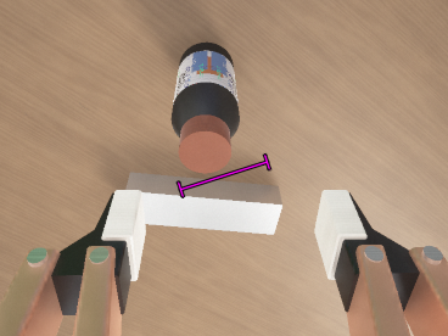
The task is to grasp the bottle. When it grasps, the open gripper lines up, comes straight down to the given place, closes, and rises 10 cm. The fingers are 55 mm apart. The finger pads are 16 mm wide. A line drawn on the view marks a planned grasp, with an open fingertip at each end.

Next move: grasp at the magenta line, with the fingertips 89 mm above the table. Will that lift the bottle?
No
